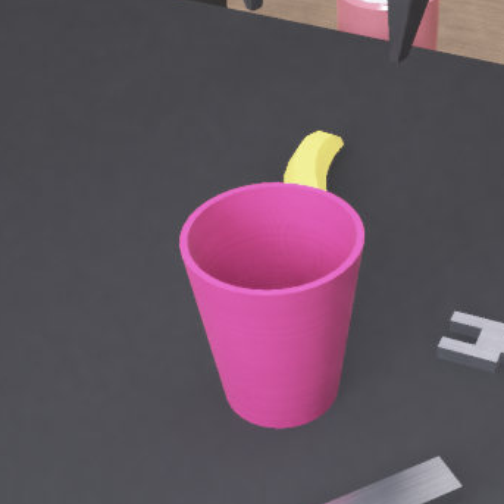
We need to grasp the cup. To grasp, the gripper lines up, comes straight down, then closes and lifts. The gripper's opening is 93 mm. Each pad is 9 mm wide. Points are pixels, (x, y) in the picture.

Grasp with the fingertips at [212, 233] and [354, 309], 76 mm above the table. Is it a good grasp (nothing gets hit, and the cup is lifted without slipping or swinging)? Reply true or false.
true
